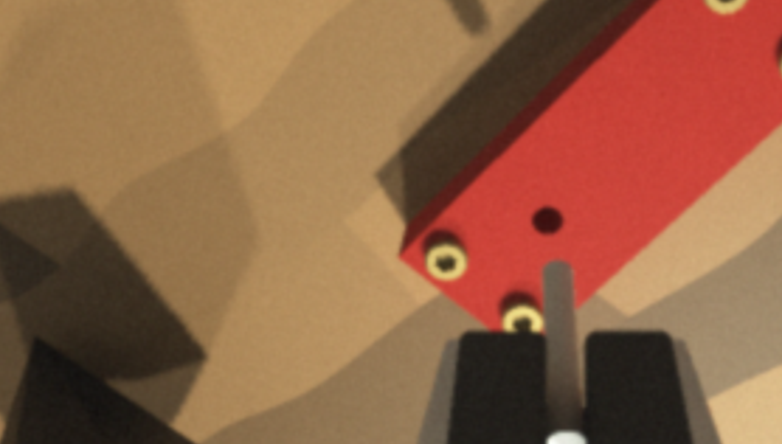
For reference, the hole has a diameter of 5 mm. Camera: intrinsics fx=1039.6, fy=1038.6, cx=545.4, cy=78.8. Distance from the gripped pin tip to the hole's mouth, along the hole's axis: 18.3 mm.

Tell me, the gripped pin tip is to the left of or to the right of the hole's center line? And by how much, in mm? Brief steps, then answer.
Tip at [557, 271], hole at [547, 220]
Gap along the axis ≈ 18.3 mm
Pushed straight in, it lands at [555, 209]
Its miss has a component of 8.0 px right
Scale that way ≈ 6.45 px/mm
Offset = 8.0 / 6.45 = 1.2 mm
Answer: right, 1.2 mm

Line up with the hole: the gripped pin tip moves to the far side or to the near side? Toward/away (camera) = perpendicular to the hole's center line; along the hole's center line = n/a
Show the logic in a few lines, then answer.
Tip at [557, 271], hole at [547, 220]
Gap along the axis ≈ 18.3 mm
Pushed straight in, it lands at [555, 209]
Its miss has a component of 11.0 px to the near side
Scale that way ≈ 5.73 px/mm
Offset = 11.0 / 5.73 = 1.9 mm
Answer: far side

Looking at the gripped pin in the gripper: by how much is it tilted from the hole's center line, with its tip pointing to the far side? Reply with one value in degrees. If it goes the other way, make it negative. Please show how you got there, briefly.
Tip at [557, 271]
20 mm back along its center line: [563, 384]
If it were straight, that would be at [560, 359]
The difference has a component of 27.6 px to the far side
At about 6.89 px/mm, that's 27.6 / 6.89 = 4.0 mm
Its rear end leans asin(4.0 / 20) = 12° that way, so its tip points to the near side
Answer: -12
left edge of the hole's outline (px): [531, 221]
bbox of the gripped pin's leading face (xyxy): [541, 259, 573, 283]
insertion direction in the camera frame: [-0.01, -0.35, 0.94]
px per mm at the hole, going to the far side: 5.7
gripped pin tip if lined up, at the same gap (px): [548, 284]
